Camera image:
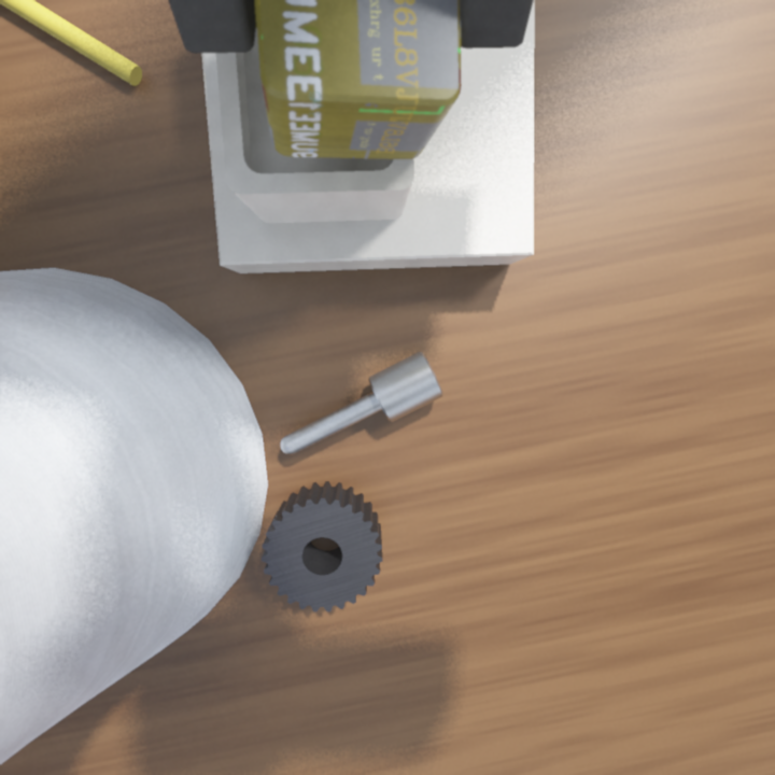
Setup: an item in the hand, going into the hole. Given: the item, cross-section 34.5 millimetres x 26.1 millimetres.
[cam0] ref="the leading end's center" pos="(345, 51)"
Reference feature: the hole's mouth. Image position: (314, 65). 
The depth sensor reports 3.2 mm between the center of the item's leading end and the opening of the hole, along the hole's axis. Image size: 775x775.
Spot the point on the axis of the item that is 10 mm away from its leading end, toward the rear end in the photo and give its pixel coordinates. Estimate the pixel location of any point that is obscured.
(350, 11)

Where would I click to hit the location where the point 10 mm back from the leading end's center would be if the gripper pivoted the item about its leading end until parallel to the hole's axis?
(341, 11)

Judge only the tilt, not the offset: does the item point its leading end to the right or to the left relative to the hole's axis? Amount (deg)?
8 deg left

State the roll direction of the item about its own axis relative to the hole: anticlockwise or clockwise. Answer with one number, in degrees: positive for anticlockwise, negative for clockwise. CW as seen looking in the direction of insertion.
0

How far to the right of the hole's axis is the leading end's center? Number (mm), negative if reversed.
5.5

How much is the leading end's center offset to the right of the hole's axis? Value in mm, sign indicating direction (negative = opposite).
5.5

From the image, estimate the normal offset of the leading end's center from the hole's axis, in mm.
5.5
